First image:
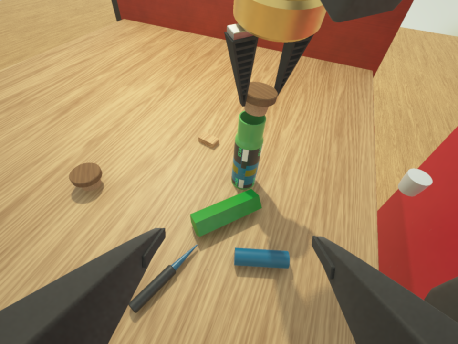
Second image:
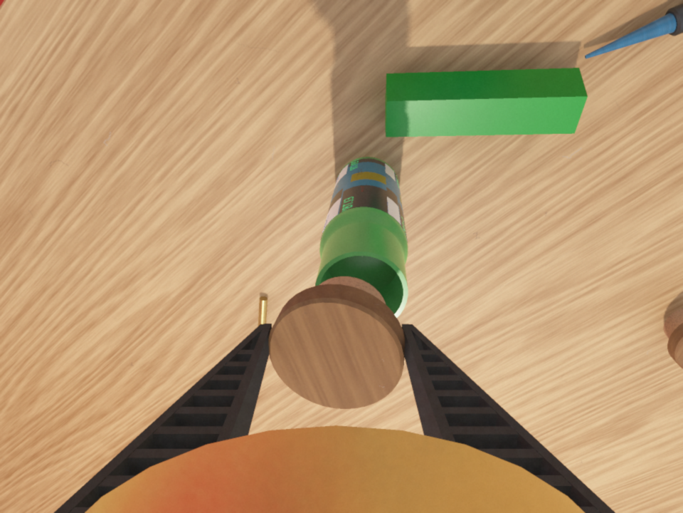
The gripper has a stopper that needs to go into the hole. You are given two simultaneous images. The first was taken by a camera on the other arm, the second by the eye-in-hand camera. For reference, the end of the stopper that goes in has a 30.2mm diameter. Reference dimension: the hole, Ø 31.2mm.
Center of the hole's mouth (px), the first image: (252, 117)
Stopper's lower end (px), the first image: (255, 109)
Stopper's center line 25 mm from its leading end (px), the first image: (260, 91)
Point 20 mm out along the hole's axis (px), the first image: (254, 103)
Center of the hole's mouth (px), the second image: (360, 293)
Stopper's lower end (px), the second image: (347, 311)
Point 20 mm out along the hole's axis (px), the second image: (359, 325)
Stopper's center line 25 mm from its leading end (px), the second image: (334, 355)
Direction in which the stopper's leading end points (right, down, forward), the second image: [0.17, -0.44, 0.88]
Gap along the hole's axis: 7.9 mm
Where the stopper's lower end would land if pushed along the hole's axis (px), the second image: (348, 299)
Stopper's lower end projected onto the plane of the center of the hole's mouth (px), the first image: (254, 115)

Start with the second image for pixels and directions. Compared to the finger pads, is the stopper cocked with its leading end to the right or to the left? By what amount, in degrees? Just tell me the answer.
Right, 10°

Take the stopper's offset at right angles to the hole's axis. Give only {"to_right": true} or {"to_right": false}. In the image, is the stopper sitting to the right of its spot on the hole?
{"to_right": false}

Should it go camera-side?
Yes.

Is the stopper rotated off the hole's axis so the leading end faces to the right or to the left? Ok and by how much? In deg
Right, 6°

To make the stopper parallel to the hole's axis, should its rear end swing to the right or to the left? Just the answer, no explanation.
Right

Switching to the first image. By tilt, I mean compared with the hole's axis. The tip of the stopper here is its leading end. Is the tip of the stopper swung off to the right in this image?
No.

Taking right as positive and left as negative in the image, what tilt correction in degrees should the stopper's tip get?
5°
